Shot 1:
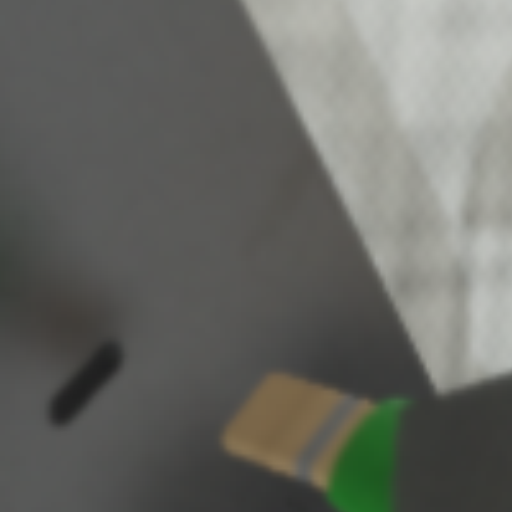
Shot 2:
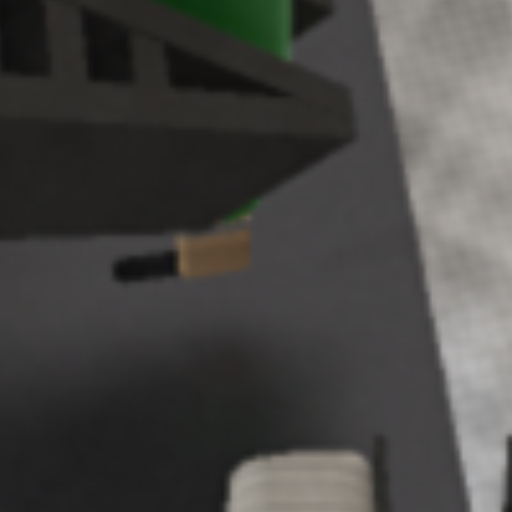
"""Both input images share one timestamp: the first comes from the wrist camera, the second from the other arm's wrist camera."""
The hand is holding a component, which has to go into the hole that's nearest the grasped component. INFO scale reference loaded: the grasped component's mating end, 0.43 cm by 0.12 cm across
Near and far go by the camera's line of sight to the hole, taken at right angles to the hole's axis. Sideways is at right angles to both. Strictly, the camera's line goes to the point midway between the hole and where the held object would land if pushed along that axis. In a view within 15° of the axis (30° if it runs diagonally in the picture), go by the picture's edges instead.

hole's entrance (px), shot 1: (86, 383)
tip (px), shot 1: (252, 410)
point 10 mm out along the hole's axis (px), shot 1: (227, 452)
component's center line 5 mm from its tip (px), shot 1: (328, 438)
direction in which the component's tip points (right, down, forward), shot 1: [-0.65, -0.02, 0.76]
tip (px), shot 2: (215, 265)
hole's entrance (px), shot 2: (150, 266)
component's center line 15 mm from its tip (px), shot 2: (209, 130)
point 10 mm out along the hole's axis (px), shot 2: (136, 192)
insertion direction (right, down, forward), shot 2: [0.04, 0.46, 0.89]
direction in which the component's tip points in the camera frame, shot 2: [0.00, 0.51, 0.86]
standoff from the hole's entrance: 0.58 cm
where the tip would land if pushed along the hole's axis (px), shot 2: (220, 306)
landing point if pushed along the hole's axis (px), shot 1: (172, 373)
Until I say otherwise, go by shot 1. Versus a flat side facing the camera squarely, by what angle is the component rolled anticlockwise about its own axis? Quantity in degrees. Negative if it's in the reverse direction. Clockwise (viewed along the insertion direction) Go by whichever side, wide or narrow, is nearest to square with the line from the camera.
-27.8
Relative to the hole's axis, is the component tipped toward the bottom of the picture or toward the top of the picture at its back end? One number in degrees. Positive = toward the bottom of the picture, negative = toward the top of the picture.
-3.2
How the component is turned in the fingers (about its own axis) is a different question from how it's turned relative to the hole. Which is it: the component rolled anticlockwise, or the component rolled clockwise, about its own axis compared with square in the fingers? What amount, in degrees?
2.2° anticlockwise
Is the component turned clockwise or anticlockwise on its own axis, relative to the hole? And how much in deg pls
2.2° anticlockwise
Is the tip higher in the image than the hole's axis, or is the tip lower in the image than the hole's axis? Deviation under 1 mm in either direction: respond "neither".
higher
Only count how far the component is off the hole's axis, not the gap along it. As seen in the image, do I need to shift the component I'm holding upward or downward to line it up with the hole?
downward
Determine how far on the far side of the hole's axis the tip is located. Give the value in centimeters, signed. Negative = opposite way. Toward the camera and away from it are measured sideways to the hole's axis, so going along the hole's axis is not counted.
0.48
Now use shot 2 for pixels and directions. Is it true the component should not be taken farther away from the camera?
No
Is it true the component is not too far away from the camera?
Yes
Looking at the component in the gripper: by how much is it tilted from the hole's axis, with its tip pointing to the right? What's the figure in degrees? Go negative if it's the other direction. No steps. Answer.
-2.3
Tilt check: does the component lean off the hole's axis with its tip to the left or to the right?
left
